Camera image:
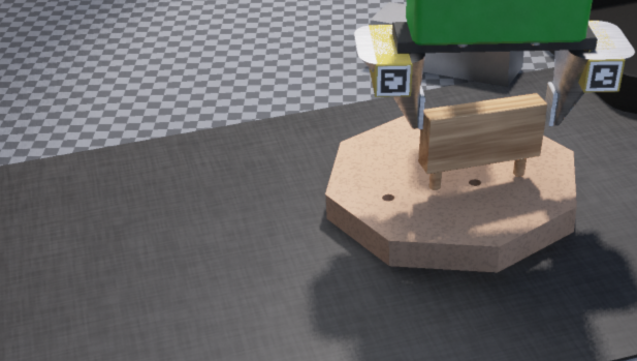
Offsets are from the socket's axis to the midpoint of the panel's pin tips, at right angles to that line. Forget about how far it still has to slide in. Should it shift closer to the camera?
Yes
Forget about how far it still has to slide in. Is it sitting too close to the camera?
No
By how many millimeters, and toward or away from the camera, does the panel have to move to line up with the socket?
4.8 mm toward the camera.
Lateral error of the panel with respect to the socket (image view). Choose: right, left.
Right
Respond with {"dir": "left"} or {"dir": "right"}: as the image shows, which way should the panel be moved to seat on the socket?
{"dir": "left"}
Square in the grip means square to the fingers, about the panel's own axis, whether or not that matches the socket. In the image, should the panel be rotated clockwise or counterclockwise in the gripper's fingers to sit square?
clockwise
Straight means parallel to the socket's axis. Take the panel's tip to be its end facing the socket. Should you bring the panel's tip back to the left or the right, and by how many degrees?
The right, 3°
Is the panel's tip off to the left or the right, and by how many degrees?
The left, 3°
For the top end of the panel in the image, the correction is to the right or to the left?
left
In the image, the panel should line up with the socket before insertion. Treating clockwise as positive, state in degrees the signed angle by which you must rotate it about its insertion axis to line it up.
+3°
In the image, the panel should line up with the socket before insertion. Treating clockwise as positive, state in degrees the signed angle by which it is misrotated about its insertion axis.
-3°
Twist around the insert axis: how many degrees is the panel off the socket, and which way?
3°, counterclockwise
